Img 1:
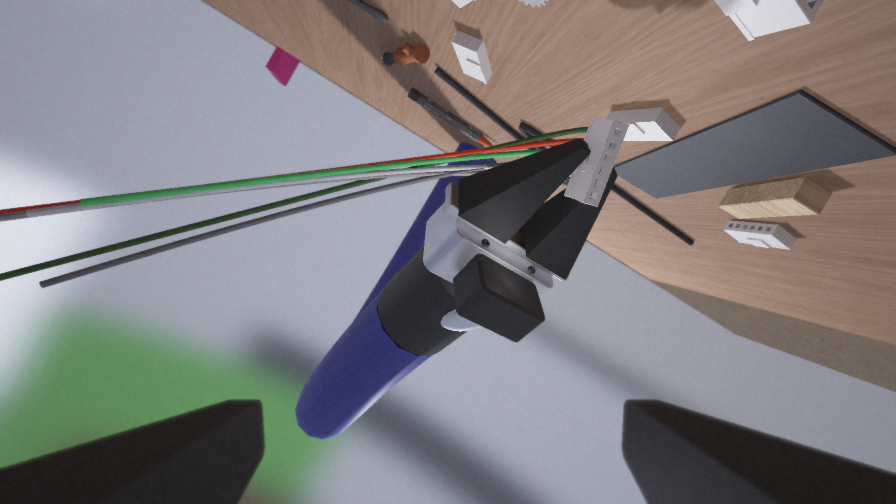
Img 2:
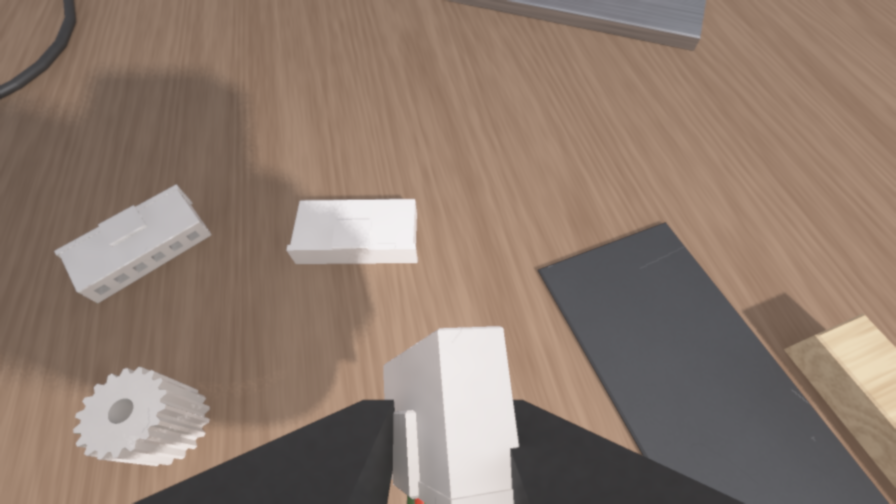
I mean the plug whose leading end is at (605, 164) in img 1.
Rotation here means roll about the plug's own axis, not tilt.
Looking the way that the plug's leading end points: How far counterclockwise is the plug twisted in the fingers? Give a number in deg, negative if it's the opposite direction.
-18
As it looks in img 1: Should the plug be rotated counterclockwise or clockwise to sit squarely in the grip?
Clockwise
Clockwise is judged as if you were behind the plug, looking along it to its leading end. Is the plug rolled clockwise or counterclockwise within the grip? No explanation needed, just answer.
Clockwise
